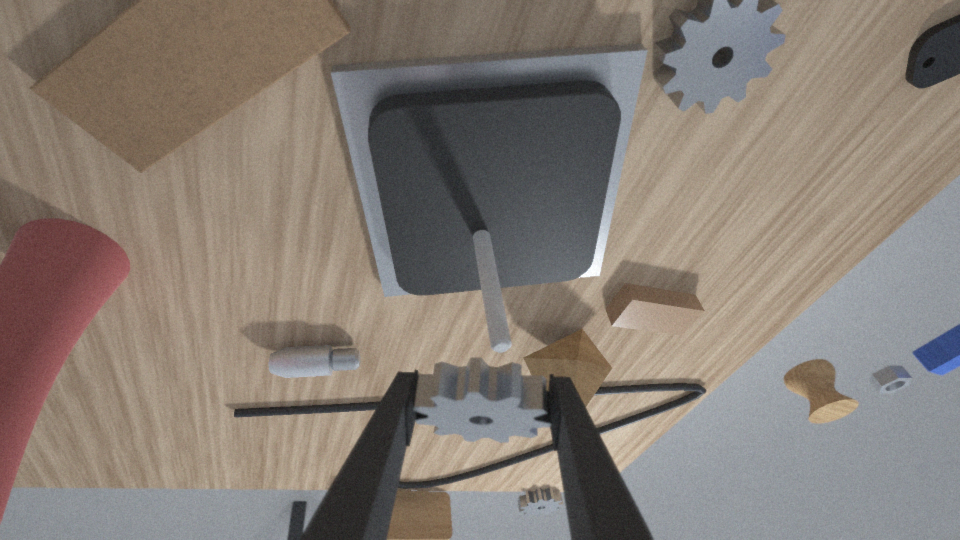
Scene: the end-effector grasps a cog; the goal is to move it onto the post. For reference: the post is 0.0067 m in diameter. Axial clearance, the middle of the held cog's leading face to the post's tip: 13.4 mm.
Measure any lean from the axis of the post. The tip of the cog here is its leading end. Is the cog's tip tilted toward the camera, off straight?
Yes.
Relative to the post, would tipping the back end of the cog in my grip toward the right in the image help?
Yes
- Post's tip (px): [501, 347]
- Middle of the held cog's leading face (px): [483, 388]
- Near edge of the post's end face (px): [501, 343]
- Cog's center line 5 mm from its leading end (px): [482, 404]
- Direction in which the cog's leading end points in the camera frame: [0.06, -0.80, 0.60]
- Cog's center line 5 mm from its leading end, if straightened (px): [485, 403]
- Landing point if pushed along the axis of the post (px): [477, 350]
